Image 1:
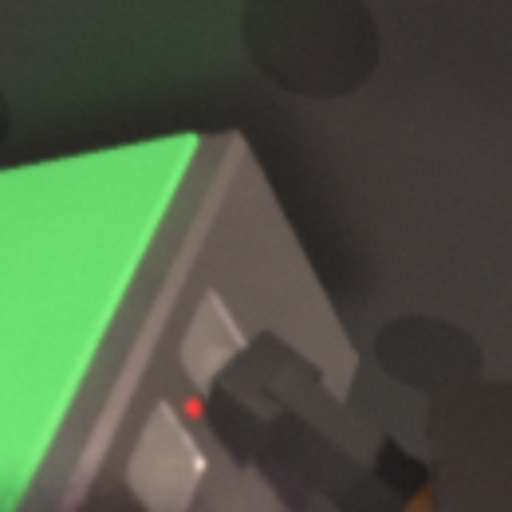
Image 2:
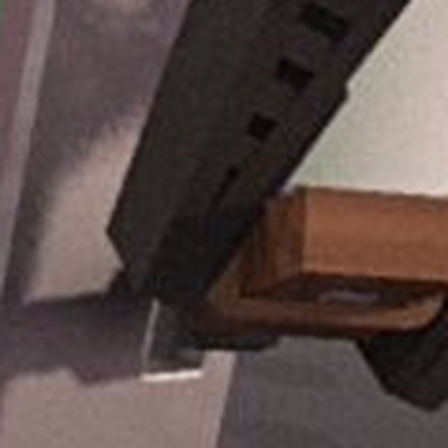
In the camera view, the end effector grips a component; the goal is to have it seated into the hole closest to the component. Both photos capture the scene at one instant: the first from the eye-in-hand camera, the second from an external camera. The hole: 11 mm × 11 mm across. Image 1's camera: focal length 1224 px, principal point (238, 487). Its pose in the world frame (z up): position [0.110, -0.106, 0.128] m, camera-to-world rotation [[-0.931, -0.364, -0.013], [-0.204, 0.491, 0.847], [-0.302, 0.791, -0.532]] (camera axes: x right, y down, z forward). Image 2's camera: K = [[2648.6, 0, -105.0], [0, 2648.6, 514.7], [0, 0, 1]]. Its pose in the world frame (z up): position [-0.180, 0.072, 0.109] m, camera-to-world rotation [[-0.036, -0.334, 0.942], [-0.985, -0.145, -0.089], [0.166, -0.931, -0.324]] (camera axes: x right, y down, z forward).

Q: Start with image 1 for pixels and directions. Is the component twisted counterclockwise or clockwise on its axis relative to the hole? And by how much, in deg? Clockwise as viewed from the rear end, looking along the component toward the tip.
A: clockwise, 3°

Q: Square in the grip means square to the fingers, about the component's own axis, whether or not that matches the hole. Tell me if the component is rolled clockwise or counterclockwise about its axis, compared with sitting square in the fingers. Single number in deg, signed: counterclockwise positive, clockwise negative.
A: 14

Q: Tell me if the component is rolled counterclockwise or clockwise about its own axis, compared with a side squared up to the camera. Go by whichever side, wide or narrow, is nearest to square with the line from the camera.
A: clockwise

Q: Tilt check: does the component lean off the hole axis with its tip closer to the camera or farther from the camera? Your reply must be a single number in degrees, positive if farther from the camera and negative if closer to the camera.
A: -9

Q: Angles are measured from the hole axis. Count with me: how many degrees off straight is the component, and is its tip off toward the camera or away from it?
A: 9 degrees, toward the camera.

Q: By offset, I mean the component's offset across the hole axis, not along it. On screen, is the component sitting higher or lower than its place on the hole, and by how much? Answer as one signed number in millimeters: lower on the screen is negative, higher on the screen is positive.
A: -2.7 mm

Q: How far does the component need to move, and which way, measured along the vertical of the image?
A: 2.7 mm toward the top

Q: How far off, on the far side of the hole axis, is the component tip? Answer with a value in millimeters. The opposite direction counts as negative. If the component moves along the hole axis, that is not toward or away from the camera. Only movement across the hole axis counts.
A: -3.1

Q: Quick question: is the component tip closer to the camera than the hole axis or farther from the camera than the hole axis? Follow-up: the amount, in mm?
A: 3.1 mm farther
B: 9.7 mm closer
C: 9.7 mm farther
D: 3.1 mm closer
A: D
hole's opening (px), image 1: (215, 353)
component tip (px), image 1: (234, 374)
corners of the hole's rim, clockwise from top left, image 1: (210, 290), (247, 351), (220, 416), (181, 355)
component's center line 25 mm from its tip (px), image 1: (399, 503)
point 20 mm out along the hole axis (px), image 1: (363, 340)
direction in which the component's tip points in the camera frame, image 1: [-0.76, -0.61, 0.22]
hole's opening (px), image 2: (183, 330)
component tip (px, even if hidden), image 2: (218, 307)
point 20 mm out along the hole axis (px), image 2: (311, 384)
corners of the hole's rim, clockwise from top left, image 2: (160, 286), (224, 283), (205, 372), (141, 377)
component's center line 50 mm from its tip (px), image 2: (352, 250)
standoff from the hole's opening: 4.3 mm
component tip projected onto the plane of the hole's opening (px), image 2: (191, 296)
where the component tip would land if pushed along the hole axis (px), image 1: (204, 376)
